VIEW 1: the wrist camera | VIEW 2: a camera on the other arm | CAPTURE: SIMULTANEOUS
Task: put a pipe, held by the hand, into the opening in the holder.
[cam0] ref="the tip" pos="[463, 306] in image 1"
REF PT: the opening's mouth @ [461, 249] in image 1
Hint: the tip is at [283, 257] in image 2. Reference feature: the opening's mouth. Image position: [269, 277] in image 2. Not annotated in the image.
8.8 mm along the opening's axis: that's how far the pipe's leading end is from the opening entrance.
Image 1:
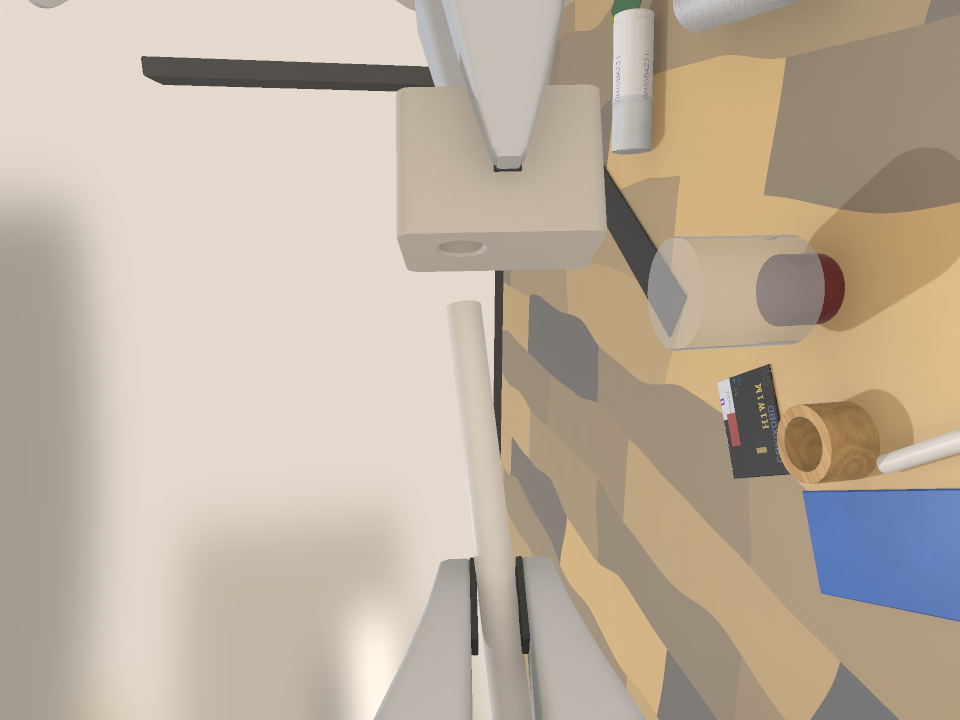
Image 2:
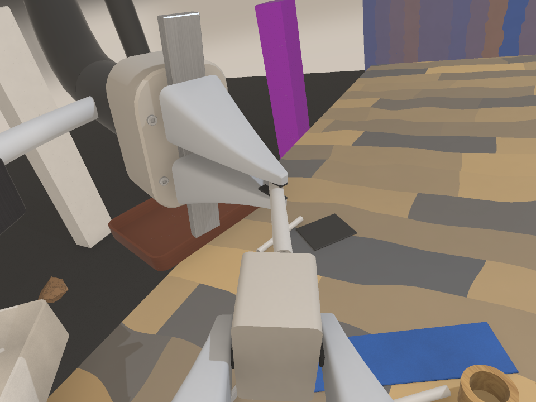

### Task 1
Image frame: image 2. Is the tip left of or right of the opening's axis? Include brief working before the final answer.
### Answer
Tip at [283, 257], opening at [269, 277]
Gap along the axis ≈ 8.8 mm
Pushed straight in, it lands at [283, 277]
Its miss has a component of 13.8 px right
Scale that way ≈ 3.38 px/mm
Offset = 13.8 / 3.38 = 4.1 mm
Answer: right

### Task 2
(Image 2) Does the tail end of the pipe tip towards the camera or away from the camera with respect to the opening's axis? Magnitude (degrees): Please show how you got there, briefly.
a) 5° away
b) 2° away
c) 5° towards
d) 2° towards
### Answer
Tip at [283, 257]
30 mm back along its center line: [278, 208]
If it were straight, that would be at [284, 202]
The difference has a component of 5.9 px away from the camera
At about 2.1 px/mm, that's 5.9 / 2.1 = 2.8 mm
Its tail end leans asin(2.8 / 30) = 5° that way, so its tip points towards the camera
Answer: a

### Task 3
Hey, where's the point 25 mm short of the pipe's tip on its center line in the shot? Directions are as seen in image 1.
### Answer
[480, 452]

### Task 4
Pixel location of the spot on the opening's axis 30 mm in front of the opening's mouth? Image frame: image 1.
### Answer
[465, 429]

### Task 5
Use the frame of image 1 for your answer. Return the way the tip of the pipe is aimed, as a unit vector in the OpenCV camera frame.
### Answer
[-0.12, -0.97, 0.22]

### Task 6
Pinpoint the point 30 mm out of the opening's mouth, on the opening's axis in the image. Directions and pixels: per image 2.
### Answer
[272, 215]

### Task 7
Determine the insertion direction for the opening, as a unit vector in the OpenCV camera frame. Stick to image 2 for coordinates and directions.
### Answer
[-0.05, 0.58, -0.81]

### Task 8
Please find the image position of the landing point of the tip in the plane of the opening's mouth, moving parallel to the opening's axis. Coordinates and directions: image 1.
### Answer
[462, 256]

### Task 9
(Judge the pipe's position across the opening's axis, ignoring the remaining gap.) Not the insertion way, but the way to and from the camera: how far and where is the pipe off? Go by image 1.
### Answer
4.1 mm too far from the camera

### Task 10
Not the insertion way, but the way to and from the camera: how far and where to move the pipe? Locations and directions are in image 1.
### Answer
4.1 mm closer to the camera
